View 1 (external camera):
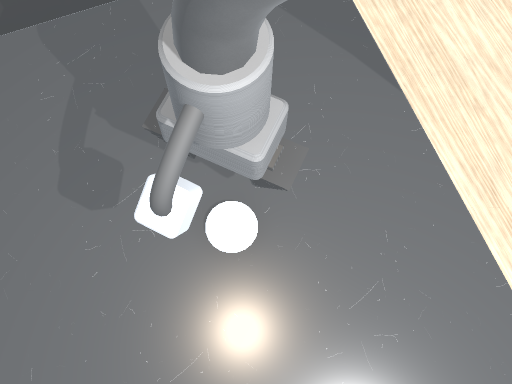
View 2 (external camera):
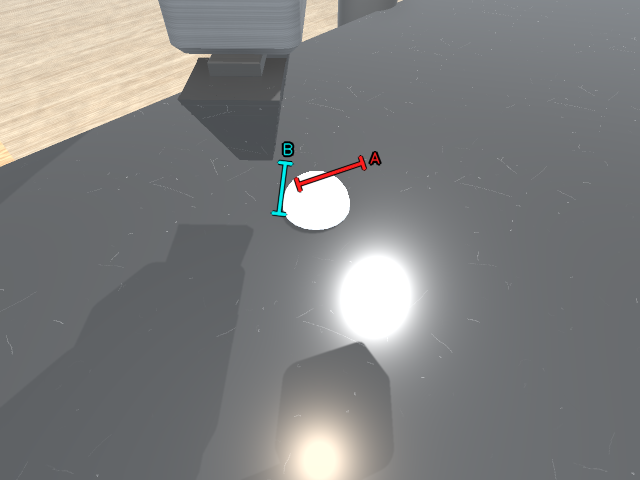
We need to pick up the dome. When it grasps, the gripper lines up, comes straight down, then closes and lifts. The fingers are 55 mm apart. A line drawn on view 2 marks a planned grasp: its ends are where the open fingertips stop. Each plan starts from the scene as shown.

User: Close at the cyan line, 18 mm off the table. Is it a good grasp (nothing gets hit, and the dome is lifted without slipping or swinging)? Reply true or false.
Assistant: false

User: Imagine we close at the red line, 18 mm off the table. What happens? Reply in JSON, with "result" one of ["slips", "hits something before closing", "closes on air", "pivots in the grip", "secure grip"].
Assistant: {"result": "hits something before closing"}
